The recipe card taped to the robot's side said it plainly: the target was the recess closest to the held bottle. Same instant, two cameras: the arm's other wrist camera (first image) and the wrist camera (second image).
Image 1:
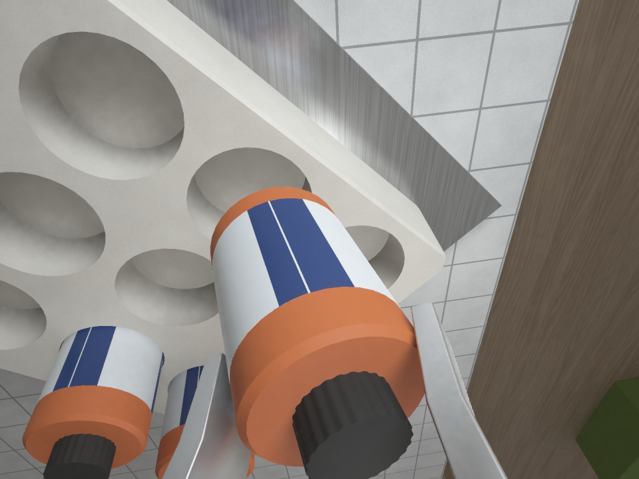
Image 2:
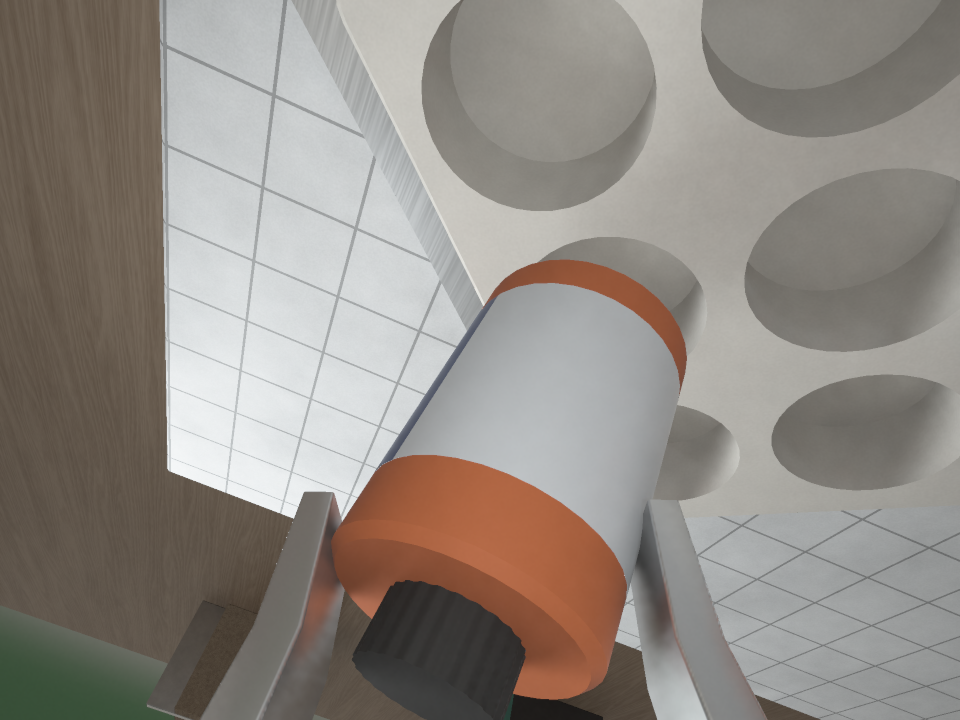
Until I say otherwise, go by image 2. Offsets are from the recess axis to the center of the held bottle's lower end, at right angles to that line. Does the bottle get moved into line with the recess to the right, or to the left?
right

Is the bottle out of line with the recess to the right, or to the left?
left

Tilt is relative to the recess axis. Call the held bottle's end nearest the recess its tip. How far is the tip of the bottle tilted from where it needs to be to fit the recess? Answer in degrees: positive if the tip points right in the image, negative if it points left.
+11°

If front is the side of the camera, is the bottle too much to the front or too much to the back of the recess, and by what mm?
Too much to the front, 8.7 mm.

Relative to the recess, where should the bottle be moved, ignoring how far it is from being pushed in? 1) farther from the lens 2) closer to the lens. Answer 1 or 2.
1

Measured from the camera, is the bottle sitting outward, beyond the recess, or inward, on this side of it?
Inward
